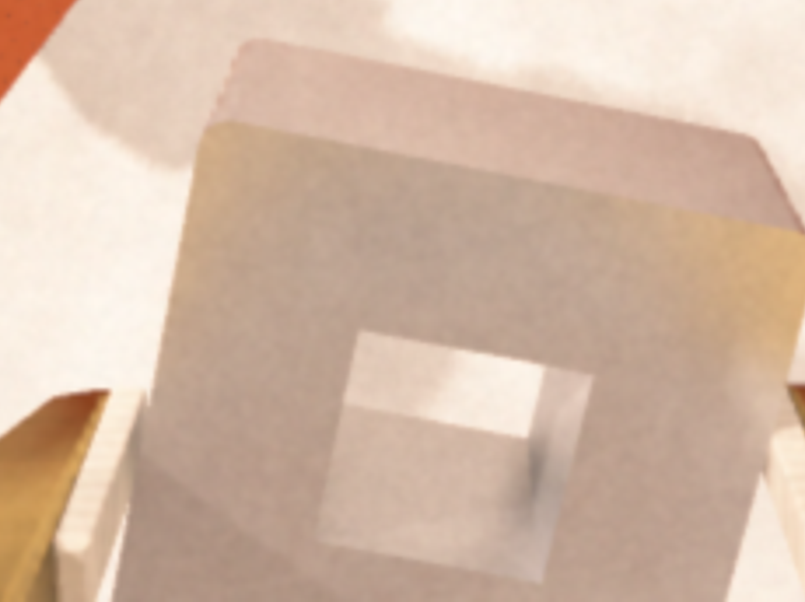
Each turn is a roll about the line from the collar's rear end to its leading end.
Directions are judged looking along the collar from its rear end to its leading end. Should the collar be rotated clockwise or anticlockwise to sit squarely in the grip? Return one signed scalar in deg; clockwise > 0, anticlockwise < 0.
-12.4
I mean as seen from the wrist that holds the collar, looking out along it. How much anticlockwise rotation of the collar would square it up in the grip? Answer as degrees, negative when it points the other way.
12.4
